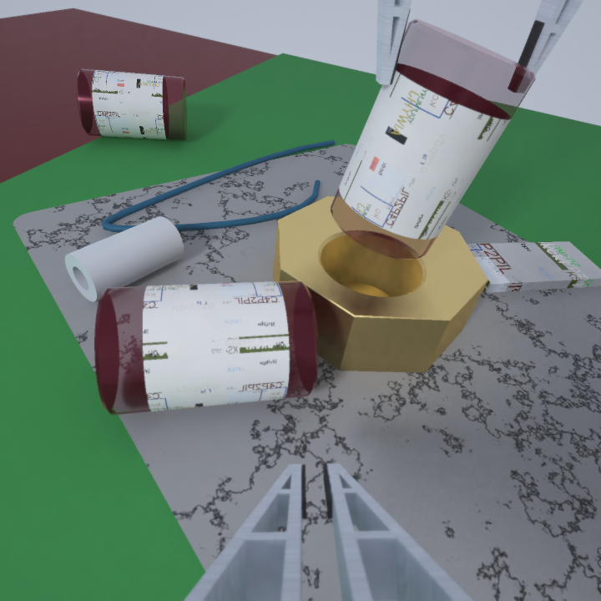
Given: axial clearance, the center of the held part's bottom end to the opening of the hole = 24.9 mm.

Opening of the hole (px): (372, 260)
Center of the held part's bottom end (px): (378, 228)
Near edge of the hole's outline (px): (363, 291)
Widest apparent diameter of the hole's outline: 105 px
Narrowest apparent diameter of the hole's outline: 59 px
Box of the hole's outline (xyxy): [321, 231, 423, 294]
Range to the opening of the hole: 28.3 cm
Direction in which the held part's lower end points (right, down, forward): [-0.33, 0.73, 0.60]
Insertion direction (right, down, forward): [-0.12, 0.74, 0.66]
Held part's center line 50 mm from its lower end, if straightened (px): (401, 146)

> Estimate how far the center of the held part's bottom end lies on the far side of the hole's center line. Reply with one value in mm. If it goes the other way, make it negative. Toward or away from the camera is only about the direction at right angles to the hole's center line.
-2.6

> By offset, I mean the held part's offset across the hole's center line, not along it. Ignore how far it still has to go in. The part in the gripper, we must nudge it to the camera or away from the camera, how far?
Away from the camera, 2.6 mm.

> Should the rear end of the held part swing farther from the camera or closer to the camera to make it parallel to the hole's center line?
Closer

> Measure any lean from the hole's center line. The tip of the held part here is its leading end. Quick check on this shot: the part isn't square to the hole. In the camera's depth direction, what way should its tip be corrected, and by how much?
Away from the camera, 6°

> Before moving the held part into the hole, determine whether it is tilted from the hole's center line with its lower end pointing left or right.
Left

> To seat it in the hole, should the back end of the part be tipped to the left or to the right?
left
